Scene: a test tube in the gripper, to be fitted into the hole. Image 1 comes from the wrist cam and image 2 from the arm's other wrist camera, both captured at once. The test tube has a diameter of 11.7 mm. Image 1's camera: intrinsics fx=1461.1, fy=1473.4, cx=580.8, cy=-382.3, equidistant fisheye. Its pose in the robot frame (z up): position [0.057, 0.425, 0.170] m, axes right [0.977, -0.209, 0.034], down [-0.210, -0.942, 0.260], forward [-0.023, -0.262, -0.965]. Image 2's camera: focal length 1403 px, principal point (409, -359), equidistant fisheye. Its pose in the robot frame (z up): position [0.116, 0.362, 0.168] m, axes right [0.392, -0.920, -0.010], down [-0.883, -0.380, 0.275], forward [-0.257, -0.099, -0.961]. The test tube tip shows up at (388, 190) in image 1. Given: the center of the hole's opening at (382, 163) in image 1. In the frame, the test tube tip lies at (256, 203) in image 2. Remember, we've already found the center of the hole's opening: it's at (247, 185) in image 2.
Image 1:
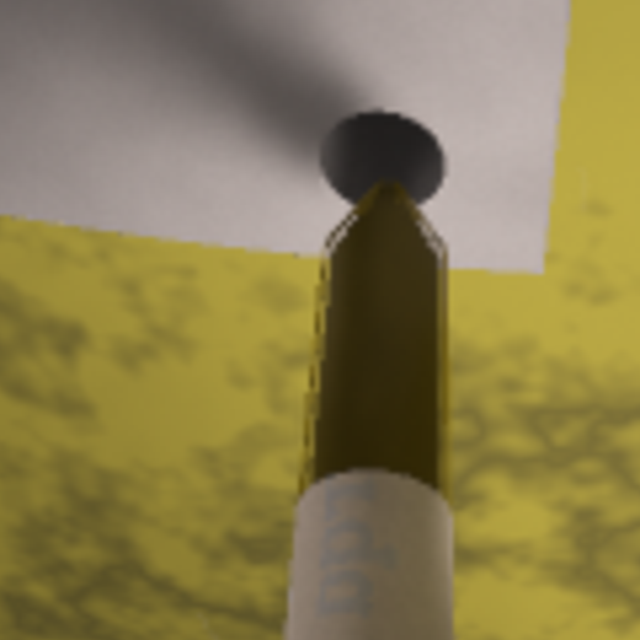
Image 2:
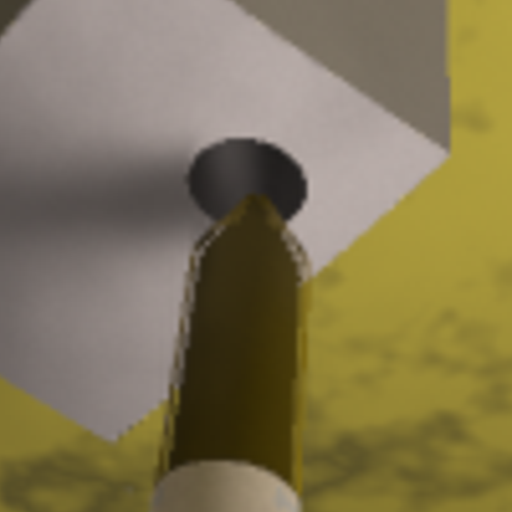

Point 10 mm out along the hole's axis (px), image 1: (373, 224)
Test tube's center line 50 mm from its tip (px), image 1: (371, 600)
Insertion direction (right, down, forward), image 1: [-0.03, -0.26, 0.96]
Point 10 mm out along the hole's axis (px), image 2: (236, 245)
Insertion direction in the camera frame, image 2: [0.01, -0.28, 0.96]
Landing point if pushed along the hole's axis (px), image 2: (259, 185)
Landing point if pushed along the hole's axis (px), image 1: (391, 171)
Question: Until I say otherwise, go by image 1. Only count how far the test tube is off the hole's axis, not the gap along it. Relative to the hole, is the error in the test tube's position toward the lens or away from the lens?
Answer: Away from the lens
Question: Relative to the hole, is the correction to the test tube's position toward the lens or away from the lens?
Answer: Toward the lens
